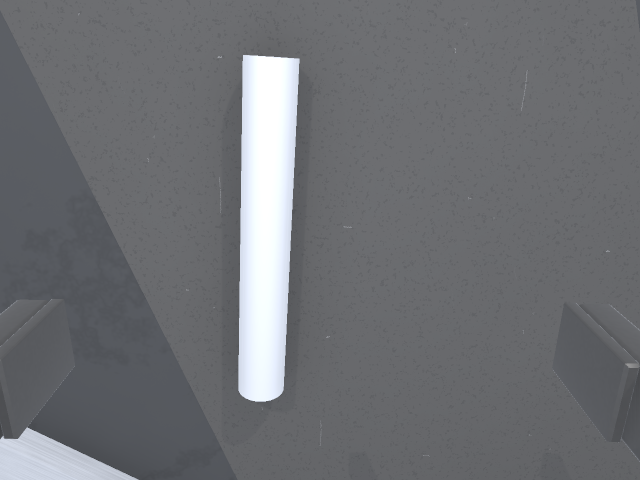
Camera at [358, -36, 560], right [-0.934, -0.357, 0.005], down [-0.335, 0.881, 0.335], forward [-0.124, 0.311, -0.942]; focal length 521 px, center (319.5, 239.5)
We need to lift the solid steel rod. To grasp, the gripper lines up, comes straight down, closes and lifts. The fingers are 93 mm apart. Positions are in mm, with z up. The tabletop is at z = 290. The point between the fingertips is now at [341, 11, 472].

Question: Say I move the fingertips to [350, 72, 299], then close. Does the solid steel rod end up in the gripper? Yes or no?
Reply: Yes

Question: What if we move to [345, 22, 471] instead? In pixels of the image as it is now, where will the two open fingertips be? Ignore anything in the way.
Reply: [38, 371] and [507, 374]

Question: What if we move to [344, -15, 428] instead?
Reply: [157, 158] and [523, 161]
